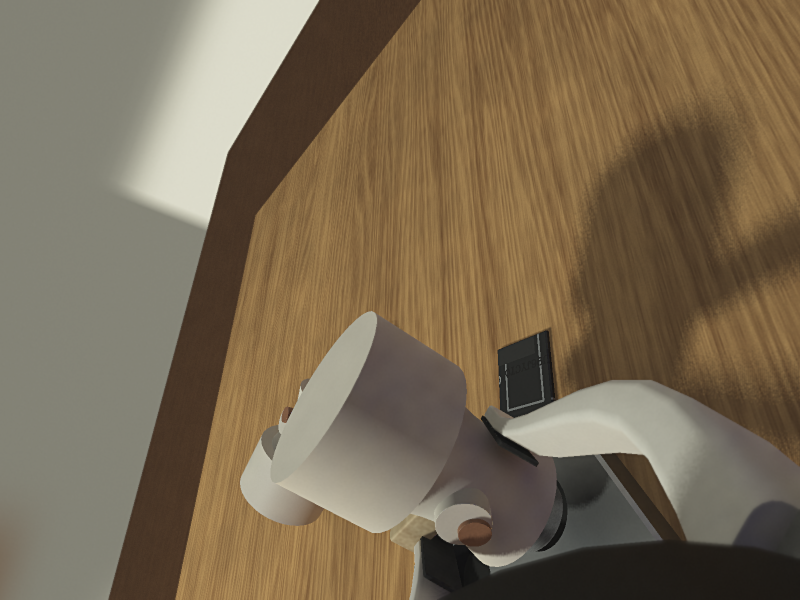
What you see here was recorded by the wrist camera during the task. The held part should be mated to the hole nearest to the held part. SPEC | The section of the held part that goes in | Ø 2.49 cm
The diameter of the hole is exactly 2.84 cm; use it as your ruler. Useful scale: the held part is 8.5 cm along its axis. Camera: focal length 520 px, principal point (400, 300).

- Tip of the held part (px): (536, 515)
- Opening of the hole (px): (535, 508)
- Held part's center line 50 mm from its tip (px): (416, 446)
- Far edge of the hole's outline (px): (506, 504)
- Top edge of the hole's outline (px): (537, 468)
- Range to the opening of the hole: 21.1 cm
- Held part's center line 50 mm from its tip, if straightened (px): (419, 496)
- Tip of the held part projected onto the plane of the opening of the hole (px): (561, 519)
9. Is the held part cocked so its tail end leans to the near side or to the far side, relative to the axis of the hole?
Far side
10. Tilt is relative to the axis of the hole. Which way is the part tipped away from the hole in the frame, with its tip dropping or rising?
dropping
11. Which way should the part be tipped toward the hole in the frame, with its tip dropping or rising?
rising
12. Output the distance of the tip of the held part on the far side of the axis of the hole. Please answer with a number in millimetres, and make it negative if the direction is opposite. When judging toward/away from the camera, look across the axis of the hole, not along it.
-11.8
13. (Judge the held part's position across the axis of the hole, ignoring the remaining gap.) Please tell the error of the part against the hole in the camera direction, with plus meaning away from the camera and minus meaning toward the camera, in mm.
-11.8 mm
